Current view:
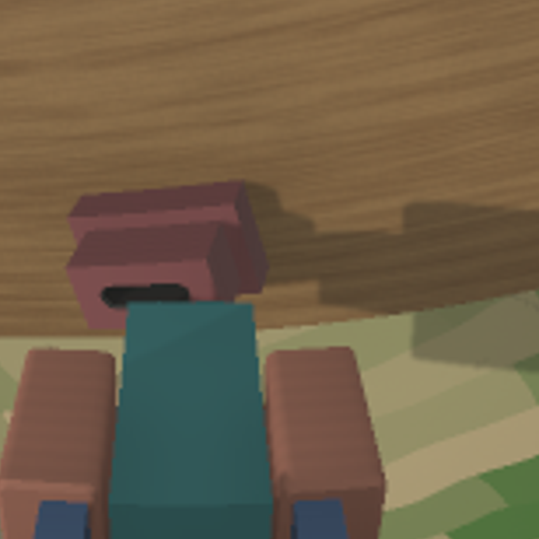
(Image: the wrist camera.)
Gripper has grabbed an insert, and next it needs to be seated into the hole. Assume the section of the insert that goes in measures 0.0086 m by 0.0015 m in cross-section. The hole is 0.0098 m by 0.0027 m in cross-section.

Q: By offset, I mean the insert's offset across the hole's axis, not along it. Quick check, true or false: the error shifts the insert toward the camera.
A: True

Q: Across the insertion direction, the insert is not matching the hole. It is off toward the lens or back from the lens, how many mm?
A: Toward the lens, 1.9 mm.

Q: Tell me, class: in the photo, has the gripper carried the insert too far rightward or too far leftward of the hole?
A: It has carried it too far rightward.

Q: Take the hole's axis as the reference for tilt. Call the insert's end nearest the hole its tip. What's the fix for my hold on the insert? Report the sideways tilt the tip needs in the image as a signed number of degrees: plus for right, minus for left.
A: 12°

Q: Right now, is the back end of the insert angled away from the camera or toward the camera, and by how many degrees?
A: Toward the camera, 7 degrees

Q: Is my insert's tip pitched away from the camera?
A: Yes.

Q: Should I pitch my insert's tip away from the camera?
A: No.

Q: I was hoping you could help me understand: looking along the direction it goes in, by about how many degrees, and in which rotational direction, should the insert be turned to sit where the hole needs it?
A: 15° counterclockwise

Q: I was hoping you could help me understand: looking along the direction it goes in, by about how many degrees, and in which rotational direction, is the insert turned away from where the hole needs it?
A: 15° clockwise

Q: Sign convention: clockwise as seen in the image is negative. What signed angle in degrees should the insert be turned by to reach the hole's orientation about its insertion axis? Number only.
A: 15
